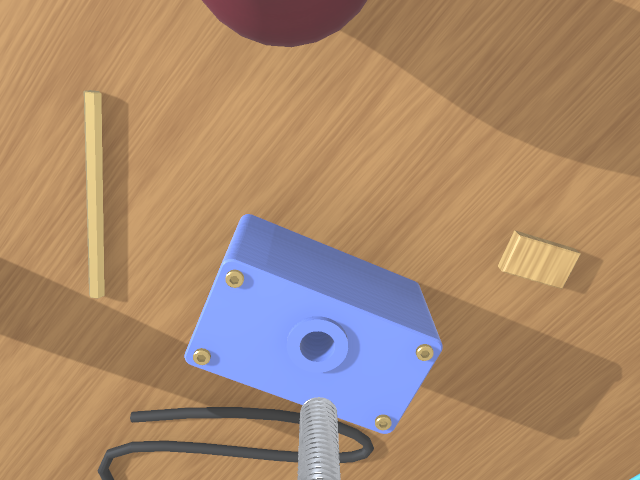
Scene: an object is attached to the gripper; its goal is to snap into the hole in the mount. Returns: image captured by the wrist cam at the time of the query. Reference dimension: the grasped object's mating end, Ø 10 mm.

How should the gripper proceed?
It's lined up and straight, so guide it straight in.
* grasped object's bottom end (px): (318, 411)
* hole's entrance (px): (317, 346)
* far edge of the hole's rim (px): (317, 361)
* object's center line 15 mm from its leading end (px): (318, 452)
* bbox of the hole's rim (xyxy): [299, 331, 335, 361]
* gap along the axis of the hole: 32.0 mm
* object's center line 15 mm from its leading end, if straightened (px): (318, 452)
